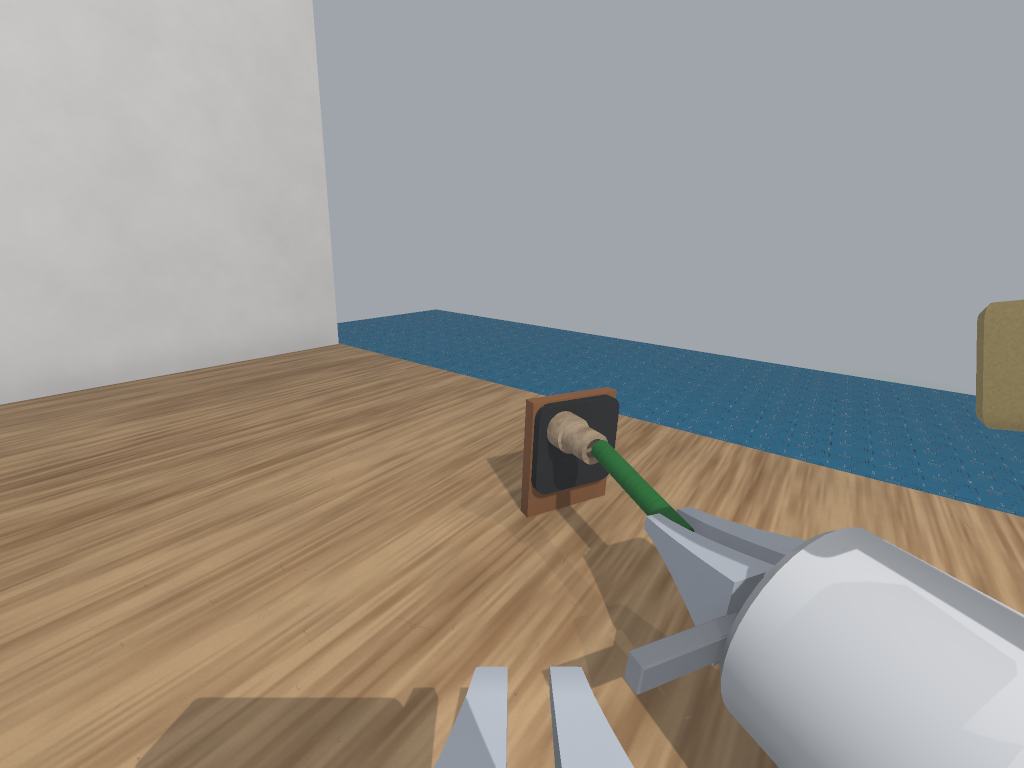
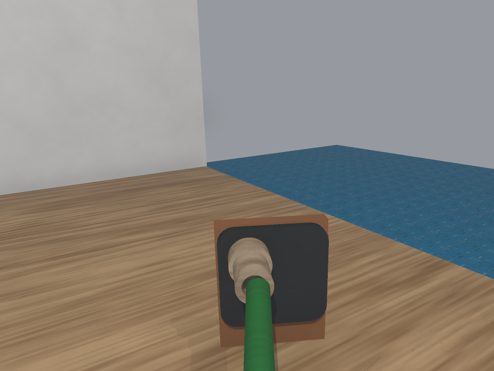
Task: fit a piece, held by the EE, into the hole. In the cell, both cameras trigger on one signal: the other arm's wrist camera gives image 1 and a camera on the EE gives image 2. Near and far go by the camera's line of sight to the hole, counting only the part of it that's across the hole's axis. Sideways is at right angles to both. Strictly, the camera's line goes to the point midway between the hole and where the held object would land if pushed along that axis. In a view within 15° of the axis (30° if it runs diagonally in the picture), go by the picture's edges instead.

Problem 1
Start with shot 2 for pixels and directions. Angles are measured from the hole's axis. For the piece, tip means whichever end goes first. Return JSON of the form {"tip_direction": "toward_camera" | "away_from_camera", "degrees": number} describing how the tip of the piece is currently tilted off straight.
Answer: {"tip_direction": "toward_camera", "degrees": 8.4}
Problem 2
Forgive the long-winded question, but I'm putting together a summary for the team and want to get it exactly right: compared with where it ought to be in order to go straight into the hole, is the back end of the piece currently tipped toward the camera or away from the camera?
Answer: Away
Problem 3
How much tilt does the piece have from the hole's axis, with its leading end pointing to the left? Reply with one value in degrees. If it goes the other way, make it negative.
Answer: -7.5
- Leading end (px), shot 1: (599, 448)
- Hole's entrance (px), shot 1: (595, 449)
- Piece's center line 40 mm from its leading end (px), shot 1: (649, 501)
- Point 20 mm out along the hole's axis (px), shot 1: (622, 466)
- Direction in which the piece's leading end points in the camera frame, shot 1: [-0.37, -0.44, 0.81]
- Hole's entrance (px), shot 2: (254, 287)
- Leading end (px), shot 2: (258, 287)
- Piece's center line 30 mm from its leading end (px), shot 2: (258, 349)
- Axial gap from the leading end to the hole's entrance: 2 mm
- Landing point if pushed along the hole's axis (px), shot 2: (257, 285)
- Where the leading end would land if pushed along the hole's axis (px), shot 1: (597, 446)
